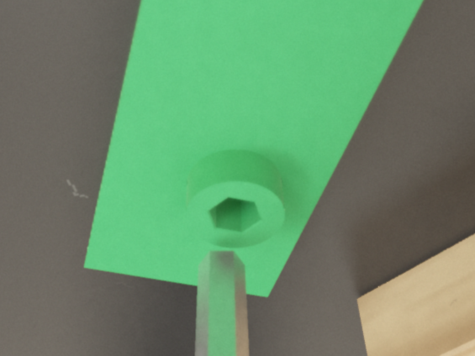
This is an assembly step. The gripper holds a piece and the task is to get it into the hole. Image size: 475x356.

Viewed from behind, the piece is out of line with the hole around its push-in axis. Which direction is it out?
Counterclockwise

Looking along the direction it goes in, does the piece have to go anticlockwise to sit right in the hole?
No

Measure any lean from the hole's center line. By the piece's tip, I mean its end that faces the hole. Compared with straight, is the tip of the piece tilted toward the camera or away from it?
The tip is tilted 6° away from the camera.

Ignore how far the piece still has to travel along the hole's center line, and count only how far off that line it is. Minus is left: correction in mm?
1.9 mm

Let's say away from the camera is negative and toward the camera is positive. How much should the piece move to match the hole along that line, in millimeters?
+7.1 mm

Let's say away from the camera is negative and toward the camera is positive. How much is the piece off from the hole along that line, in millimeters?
-7.1 mm
